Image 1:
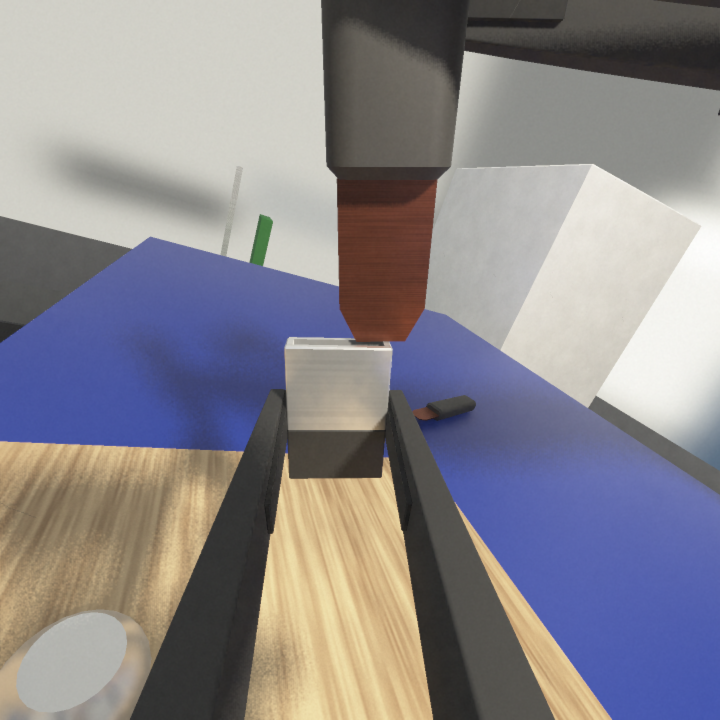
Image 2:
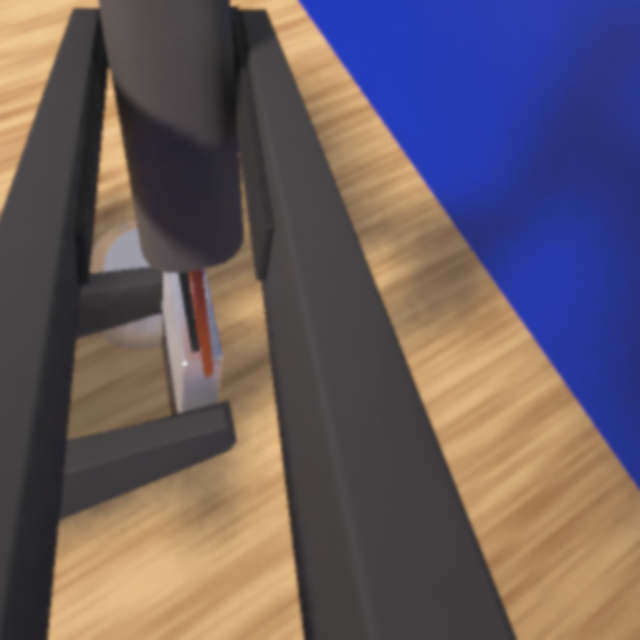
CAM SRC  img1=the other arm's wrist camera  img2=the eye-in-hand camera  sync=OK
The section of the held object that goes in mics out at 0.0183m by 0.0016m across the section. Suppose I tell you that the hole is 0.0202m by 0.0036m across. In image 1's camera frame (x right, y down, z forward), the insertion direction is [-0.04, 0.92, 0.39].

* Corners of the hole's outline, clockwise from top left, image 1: [293, 339], [382, 340], [384, 346], [292, 344]
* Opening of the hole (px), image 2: [191, 296]
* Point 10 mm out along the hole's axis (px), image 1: [339, 298]
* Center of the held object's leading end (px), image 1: [380, 340]

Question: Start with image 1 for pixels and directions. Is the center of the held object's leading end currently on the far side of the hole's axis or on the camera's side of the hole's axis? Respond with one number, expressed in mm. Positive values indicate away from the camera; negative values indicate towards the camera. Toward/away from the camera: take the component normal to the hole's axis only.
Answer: 1

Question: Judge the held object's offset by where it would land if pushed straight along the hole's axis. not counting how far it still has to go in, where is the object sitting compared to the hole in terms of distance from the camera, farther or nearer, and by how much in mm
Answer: farther, 1 mm
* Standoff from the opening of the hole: 0 mm
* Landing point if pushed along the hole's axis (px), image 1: [380, 342]
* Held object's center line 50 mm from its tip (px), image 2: [178, 127]
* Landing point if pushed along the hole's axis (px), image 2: [203, 346]

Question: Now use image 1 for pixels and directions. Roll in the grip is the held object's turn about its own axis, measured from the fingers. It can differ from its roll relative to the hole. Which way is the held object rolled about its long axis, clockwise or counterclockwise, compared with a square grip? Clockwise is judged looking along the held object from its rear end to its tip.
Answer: Counterclockwise
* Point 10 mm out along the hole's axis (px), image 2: [193, 261]

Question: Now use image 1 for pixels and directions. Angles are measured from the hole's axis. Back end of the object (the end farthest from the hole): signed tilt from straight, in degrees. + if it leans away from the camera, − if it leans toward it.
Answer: -6°
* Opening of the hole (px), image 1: [338, 342]
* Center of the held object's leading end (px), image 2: [203, 345]
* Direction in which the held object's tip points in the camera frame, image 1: [0.00, 0.87, 0.48]
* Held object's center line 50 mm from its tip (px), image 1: [391, 58]

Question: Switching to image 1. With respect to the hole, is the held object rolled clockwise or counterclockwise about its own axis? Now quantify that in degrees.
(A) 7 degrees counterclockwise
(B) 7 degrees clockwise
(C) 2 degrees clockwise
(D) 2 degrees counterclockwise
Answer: C

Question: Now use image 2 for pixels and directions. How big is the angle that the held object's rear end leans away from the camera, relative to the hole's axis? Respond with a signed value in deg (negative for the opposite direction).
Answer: 1

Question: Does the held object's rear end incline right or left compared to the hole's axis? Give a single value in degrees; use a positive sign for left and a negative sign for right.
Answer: 7

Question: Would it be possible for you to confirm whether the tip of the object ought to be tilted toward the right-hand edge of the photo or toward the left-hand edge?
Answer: It ought to be tilted toward the left-hand edge.
